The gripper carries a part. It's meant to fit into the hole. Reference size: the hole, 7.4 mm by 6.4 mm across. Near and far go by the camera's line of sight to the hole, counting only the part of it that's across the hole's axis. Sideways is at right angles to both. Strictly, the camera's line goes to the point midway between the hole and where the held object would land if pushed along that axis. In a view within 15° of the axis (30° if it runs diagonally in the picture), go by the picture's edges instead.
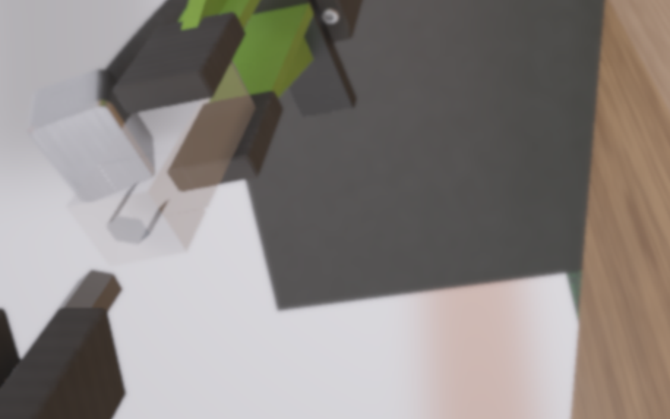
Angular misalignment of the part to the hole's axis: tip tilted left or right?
right

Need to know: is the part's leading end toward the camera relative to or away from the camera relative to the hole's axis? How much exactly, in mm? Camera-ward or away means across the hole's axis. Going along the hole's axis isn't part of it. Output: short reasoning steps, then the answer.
Tip at (100, 284), hole at (128, 230)
Gap along the axis ≈ 8.8 mm
Pushed straight in, it lands at (124, 243)
Its miss has a component of 14.2 px away from the camera
Scale that way ≈ 3.98 px/mm
Offset = 14.2 / 3.98 = 3.6 mm
So: 3.6 mm away

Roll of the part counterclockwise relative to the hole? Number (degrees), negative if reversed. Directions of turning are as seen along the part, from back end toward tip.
0

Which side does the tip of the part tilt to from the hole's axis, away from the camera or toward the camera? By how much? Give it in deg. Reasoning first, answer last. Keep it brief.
Tip at (100, 284)
10 mm back along its center line: (67, 333)
If it were straight, that would be at (69, 338)
The difference has a component of 3.5 px toward the camera
At about 4.18 px/mm, that's 3.5 / 4.18 = 0.8 mm
Its back end leans asin(0.8 / 10) = 5° that way, so its tip points away from the camera
So: 5 degrees away
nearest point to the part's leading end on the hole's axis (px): (104, 271)
